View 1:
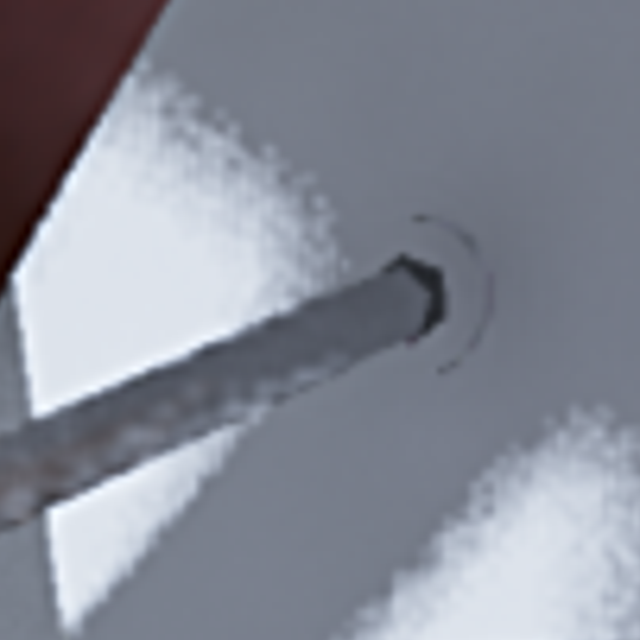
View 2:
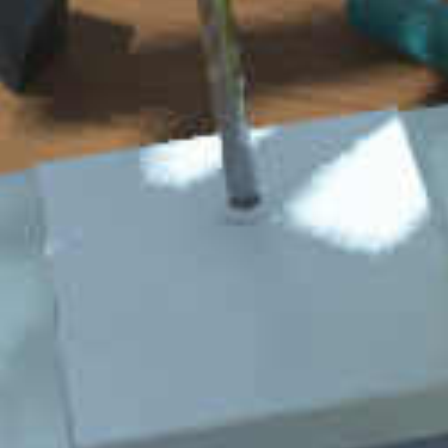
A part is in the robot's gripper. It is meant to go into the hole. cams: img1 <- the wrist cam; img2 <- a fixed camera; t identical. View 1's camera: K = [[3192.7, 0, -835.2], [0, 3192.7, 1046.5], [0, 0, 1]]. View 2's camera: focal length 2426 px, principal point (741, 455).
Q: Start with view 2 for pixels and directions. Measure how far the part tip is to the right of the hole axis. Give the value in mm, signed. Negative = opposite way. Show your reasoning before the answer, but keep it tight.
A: Leading end at (243, 191), hole at (244, 200)
Gap along the axis ≈ 1.8 mm
Pushed straight in, it lands at (244, 200)
Its miss has a component of 0.1 px to the left
Scale that way ≈ 6.03 px/mm
Offset = 0.1 / 6.03 = 0.0 mm
=> 0.0
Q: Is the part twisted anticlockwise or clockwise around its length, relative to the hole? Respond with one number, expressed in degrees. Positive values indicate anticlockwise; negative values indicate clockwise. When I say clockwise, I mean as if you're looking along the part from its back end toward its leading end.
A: -21
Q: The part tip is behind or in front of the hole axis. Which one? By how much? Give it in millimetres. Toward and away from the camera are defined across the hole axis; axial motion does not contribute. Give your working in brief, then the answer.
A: View 2: leading end at (243, 191), hole at (244, 200)
View 1: leading end at (394, 304), hole at (406, 299)
Let g be the gap along the axis, d the offset away from view 2's camera, and s the offset to the right in view 2
s ≈ 0.0 mm
In view 2 it looks 1.6 mm out along the axis: 0.83 g + 0.55 d = 1.6
In view 1 it looks 0.1 mm across the axis (down is positive): 0.99 d - 0.16 s = 0.1
Solving: g = 1.9 mm, d = 0.1 mm
=> behind, 0.1 mm
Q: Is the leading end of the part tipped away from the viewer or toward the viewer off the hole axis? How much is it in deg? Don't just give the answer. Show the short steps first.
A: If it were straight, the part would be seen about 57° from end-on
It's seen about 61° from end-on
Its back end leans 61 - 57 = 4° away from the viewer, so its leading end points toward the viewer
=> toward, 4°
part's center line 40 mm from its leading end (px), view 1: (92, 440)
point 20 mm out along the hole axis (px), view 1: (267, 339)
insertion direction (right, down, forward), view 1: [0.69, -0.28, 0.66]
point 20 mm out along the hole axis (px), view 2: (228, 99)
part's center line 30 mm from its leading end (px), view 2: (218, 28)
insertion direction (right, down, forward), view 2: [0.00, 0.76, 0.65]
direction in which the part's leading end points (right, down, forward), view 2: [0.01, 0.81, 0.59]
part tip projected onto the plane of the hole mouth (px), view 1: (406, 301)
